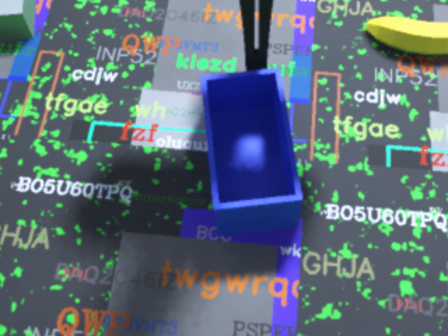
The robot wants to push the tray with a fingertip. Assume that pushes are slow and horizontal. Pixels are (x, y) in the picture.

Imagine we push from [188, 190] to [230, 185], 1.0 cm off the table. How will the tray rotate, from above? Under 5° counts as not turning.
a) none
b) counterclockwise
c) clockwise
b
